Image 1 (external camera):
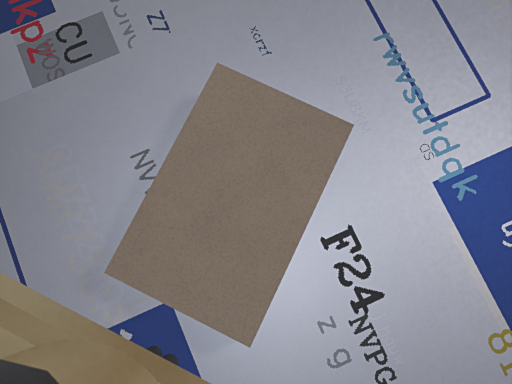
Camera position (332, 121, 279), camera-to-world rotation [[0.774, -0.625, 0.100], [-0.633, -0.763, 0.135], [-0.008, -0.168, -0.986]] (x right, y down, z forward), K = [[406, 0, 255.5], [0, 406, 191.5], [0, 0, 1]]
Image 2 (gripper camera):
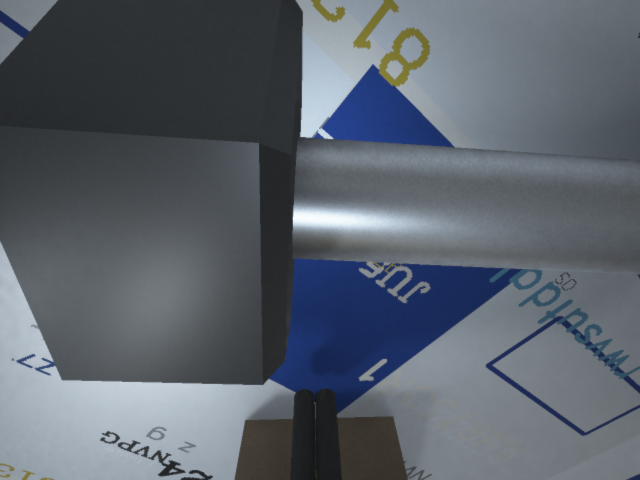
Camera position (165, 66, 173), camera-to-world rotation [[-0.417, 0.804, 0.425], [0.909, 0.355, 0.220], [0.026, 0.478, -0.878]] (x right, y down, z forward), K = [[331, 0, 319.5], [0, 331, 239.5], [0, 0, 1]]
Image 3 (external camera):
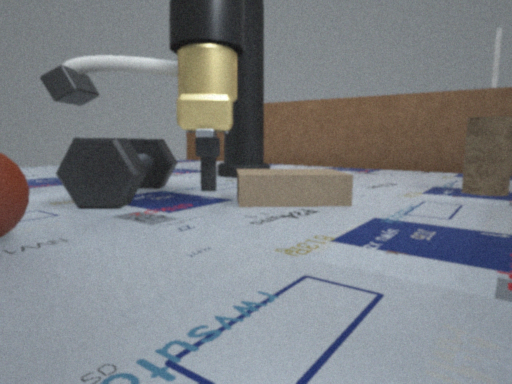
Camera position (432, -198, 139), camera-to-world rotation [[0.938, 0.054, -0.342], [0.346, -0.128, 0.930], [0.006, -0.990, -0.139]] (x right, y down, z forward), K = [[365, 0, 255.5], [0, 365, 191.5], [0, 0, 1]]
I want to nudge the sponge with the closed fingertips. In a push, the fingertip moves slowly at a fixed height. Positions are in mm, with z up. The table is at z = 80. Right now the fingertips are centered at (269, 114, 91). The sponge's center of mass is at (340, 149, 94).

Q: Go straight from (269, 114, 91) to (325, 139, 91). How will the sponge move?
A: It slides along with almost no turn.
